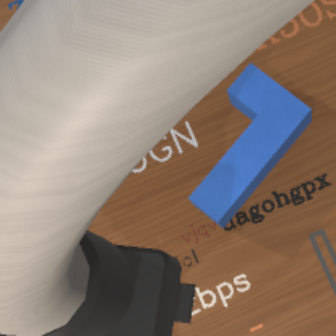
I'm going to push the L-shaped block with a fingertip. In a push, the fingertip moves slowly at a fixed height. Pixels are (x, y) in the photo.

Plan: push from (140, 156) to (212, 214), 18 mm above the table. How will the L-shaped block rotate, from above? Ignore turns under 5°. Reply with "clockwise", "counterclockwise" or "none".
counterclockwise
